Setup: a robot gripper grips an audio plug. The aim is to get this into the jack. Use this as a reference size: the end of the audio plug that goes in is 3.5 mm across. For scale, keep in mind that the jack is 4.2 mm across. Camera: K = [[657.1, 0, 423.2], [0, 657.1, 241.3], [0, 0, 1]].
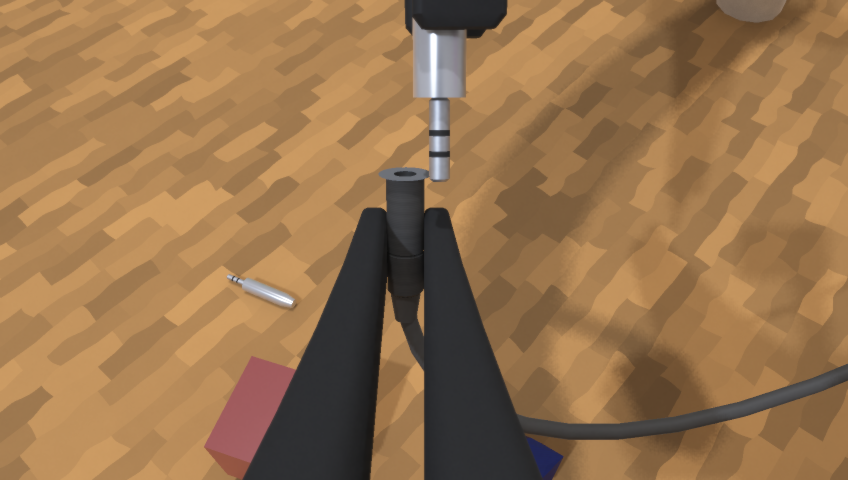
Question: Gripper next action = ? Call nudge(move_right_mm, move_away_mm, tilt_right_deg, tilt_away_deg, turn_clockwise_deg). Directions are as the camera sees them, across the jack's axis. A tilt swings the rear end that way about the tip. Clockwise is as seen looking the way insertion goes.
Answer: nudge(-6.1, 10.2, 1, -8, 0)
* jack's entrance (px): (405, 174)
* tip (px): (439, 181)
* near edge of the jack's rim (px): (404, 176)
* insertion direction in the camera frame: [-0.01, 0.94, 0.35]
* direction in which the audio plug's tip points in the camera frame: [0.00, 0.98, 0.21]
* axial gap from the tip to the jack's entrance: 1 mm
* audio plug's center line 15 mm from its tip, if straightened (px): (440, 92)
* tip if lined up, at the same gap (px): (405, 166)
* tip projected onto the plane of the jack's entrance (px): (439, 189)
